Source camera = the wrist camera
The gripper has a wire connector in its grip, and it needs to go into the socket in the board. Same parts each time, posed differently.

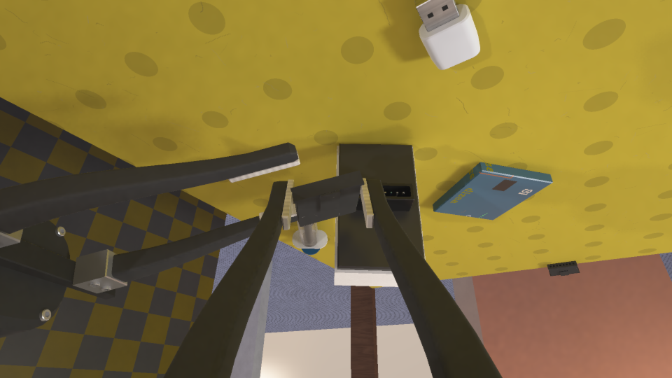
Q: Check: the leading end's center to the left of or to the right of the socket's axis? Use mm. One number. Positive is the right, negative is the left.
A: -25

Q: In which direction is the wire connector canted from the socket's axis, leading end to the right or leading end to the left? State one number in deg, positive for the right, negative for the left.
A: -2

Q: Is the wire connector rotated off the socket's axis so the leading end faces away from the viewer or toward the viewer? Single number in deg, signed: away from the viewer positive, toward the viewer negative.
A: 3

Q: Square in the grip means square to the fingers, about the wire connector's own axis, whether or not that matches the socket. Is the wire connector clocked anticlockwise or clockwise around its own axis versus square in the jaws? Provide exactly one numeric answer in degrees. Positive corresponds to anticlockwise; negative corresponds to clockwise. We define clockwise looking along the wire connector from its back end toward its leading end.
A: 16

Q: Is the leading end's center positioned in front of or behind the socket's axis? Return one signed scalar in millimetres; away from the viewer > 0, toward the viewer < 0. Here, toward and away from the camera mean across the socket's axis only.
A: -19

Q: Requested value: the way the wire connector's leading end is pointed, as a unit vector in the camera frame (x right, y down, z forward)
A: [-0.02, 0.45, 0.90]

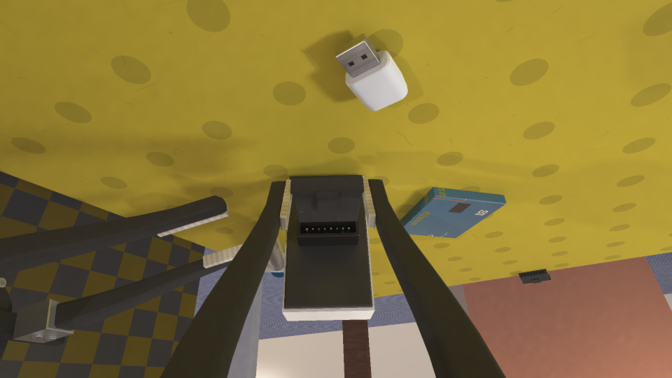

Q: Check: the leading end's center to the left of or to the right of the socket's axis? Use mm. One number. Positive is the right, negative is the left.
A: 0

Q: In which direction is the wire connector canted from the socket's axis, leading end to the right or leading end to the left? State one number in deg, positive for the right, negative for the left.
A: 0

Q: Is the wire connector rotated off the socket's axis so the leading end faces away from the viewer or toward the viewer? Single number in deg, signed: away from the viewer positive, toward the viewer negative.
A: 0

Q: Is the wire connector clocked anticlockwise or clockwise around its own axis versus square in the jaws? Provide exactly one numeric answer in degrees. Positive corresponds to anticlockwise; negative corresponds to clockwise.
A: 0

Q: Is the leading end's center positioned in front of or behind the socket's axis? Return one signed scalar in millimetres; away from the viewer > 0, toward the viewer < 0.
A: 0

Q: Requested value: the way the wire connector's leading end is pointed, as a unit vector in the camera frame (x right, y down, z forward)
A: [0.01, 0.50, 0.87]

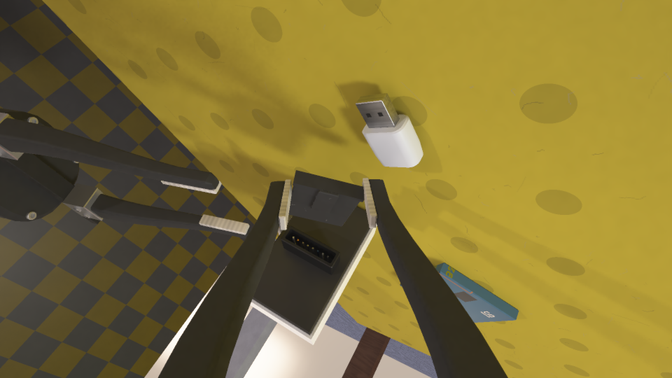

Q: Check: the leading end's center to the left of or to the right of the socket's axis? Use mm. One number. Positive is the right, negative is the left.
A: 4

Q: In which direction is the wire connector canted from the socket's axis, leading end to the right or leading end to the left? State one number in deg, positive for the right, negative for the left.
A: -14

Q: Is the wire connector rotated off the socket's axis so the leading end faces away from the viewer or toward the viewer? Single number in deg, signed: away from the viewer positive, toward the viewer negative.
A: 3

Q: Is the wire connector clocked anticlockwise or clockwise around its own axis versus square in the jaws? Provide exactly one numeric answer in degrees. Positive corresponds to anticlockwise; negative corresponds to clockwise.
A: -9

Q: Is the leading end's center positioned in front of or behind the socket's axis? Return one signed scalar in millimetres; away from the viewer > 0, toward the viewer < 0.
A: 5

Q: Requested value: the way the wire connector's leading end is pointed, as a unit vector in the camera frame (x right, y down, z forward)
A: [-0.24, 0.47, 0.85]

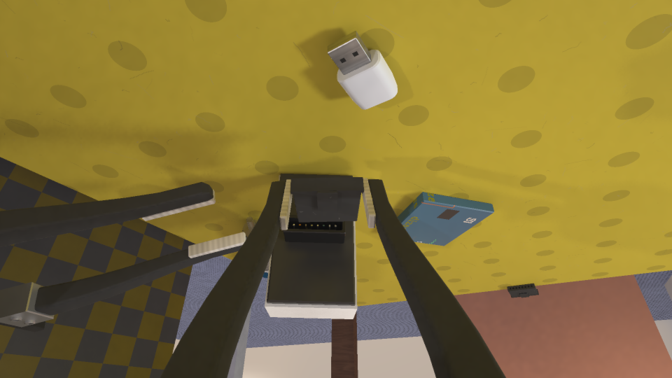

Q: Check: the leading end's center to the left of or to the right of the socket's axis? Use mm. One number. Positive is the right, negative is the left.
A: 6

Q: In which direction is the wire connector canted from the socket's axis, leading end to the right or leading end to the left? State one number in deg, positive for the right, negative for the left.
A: 2

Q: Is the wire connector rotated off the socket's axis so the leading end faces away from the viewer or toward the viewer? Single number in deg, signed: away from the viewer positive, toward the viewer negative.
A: 2

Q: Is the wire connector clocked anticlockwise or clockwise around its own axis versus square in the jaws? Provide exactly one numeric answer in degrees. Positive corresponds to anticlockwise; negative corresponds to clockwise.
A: 0

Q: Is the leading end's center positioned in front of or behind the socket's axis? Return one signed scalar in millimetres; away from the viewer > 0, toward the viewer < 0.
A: -2

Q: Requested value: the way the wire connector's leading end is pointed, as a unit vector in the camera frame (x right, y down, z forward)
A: [0.01, 0.50, 0.87]

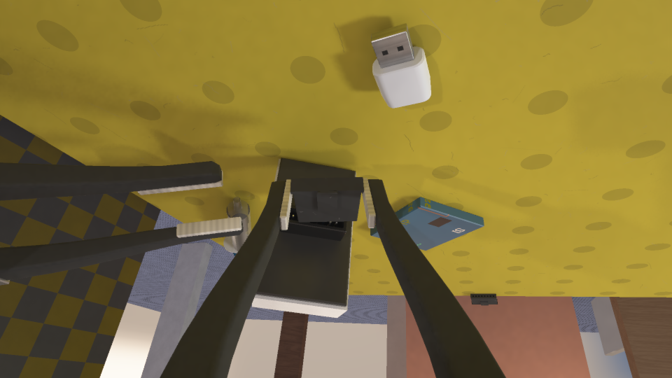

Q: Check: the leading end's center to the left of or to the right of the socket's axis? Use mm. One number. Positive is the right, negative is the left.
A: 5

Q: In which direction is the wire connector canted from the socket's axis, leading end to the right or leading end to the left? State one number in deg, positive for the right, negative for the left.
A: 11

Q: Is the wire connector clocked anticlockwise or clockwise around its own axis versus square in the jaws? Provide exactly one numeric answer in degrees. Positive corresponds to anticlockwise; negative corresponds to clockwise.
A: 0

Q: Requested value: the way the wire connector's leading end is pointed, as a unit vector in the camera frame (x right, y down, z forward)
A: [0.01, 0.50, 0.87]

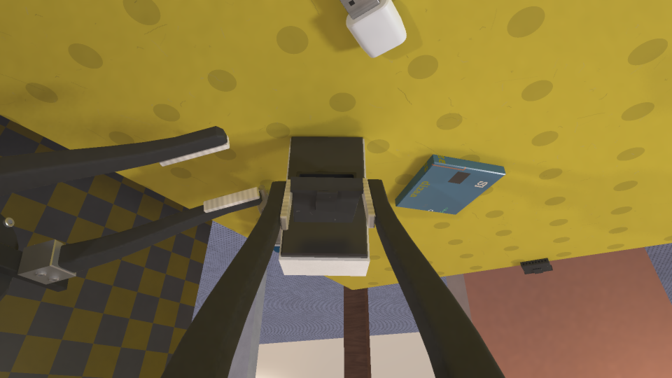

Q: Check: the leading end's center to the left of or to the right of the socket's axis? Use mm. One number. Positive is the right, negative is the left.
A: -2

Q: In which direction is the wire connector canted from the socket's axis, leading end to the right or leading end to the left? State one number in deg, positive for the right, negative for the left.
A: -4

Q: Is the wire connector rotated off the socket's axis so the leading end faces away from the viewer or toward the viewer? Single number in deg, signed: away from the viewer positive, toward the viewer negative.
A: 0

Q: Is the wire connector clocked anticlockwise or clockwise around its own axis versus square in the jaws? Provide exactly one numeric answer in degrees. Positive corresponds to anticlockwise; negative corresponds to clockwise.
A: 0

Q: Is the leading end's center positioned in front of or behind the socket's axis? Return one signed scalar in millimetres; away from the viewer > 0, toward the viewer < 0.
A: -23

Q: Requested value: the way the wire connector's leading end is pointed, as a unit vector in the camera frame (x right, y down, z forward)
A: [-0.06, 0.51, 0.86]

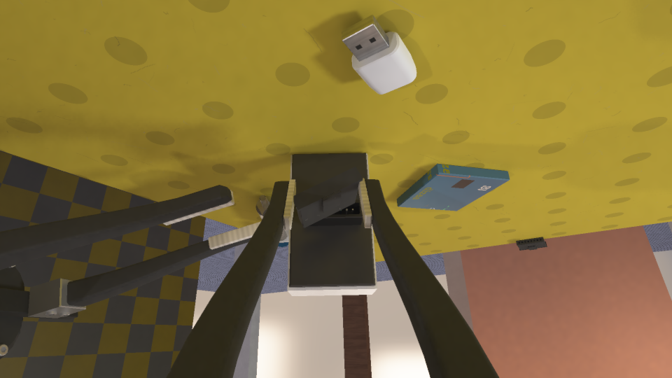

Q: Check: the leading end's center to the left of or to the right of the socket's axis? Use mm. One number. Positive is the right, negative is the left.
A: -2

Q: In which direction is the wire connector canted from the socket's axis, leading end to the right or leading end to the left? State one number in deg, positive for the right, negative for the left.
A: -1

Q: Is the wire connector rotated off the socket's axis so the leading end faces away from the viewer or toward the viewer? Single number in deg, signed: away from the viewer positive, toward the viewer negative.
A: 2

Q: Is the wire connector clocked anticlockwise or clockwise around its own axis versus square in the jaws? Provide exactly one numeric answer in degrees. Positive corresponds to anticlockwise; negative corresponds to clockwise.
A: 26

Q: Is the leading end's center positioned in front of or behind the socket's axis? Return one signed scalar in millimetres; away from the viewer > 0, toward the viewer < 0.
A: -4

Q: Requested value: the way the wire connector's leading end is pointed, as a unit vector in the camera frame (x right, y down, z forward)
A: [0.00, 0.36, 0.93]
